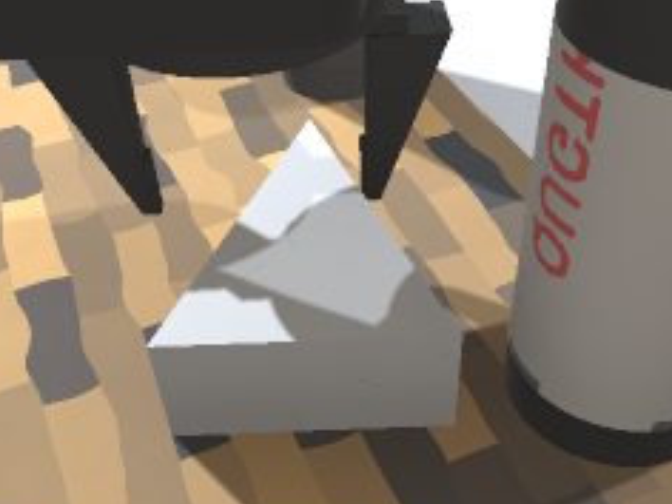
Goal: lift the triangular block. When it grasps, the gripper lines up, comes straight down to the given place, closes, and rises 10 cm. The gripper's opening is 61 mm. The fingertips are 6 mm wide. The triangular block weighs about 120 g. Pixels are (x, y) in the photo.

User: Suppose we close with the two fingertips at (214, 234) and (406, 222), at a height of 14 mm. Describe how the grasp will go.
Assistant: It's held firmly, and lifts cleanly.
